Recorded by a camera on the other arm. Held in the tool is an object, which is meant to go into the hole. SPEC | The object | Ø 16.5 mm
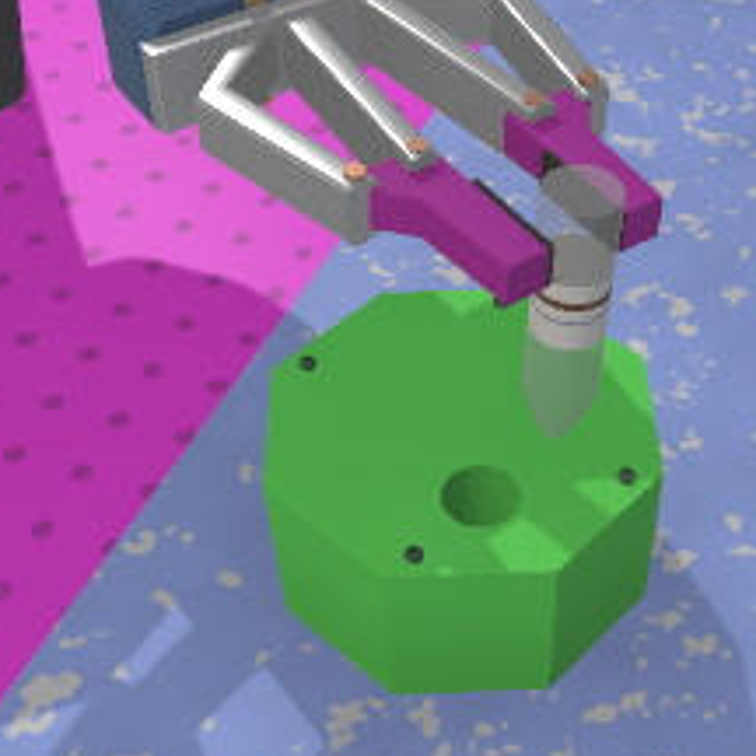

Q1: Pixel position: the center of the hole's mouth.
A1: [480, 495]
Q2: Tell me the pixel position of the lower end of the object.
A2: [554, 433]
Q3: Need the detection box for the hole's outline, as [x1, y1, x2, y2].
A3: [440, 465, 520, 527]
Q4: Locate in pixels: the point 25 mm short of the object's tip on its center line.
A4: [563, 355]
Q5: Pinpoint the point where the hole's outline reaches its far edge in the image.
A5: [482, 465]
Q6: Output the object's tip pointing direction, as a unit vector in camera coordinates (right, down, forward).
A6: [-0.05, 0.64, 0.77]
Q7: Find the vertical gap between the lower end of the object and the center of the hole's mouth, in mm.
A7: 9.3
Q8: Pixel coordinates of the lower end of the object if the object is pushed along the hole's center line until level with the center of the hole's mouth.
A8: [552, 459]
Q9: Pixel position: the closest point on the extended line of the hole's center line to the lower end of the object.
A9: [480, 469]
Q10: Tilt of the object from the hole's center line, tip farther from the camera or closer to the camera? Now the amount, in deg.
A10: 0°
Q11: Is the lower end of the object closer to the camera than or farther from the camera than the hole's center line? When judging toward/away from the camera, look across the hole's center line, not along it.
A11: Farther
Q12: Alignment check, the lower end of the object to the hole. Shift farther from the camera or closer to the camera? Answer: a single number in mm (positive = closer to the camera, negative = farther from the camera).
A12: 11.7
